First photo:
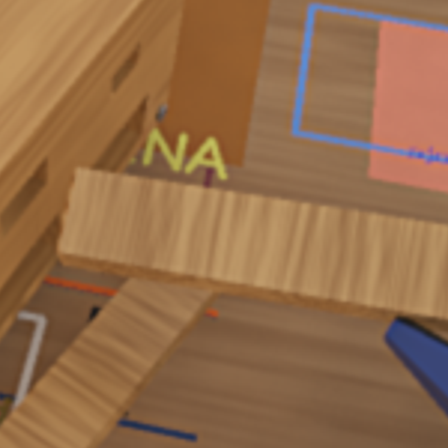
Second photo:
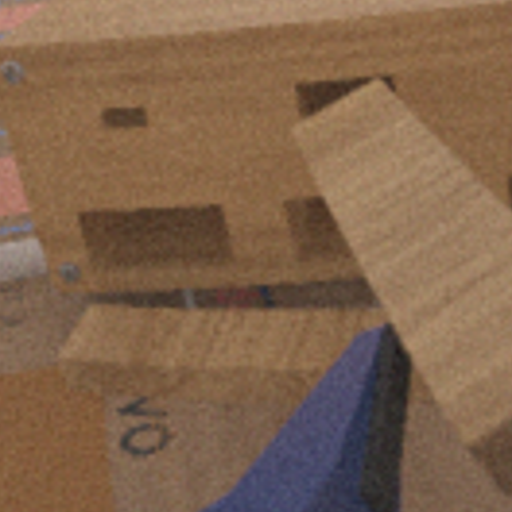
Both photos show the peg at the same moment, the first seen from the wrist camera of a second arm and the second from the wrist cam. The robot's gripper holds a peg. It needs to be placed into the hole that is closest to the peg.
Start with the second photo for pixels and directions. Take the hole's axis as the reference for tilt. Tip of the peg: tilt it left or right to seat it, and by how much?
Right by 14°
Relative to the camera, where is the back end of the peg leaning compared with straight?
Toward the camera
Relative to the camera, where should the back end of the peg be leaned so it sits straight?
Away from the camera
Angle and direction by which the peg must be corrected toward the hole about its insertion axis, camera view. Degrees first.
20° clockwise
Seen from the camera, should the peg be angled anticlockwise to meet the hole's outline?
No
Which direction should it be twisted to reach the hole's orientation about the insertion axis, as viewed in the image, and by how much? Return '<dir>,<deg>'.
clockwise,20
